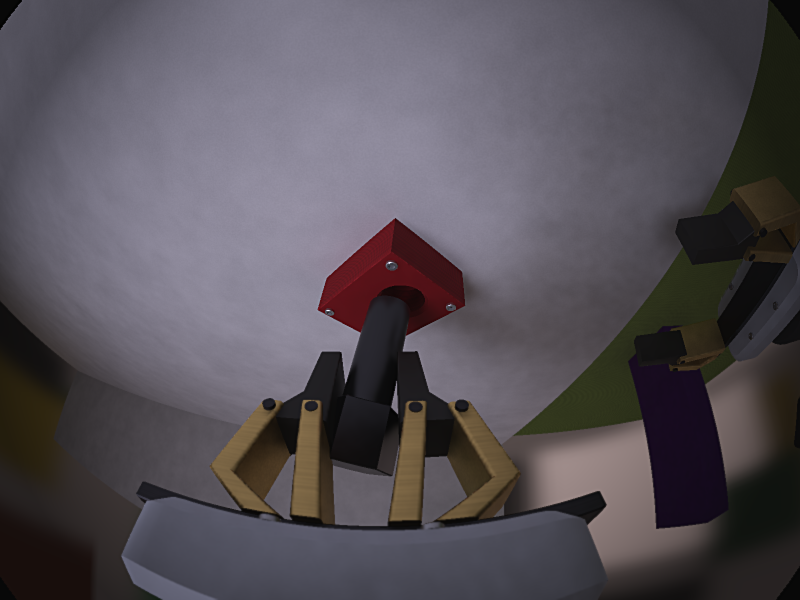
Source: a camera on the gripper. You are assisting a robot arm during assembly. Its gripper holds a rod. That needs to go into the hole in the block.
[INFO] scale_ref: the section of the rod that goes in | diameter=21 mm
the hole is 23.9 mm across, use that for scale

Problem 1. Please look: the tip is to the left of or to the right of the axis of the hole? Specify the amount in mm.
6 mm left

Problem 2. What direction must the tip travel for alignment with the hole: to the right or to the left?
right

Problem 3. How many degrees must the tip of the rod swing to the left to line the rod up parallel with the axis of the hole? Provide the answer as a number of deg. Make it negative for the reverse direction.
6

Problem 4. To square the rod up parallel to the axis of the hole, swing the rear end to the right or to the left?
right

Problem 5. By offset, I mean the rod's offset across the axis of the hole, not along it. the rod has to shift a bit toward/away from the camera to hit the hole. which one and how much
away, 4 mm

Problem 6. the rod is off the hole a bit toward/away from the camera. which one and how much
toward, 4 mm
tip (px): (389, 309)
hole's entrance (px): (402, 302)
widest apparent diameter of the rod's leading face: 42 px
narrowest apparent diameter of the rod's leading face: 24 px
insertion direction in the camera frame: [0.07, -0.79, 0.61]
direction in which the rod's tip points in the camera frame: [0.18, -0.77, 0.61]
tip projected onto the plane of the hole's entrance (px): (391, 297)
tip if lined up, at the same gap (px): (401, 314)
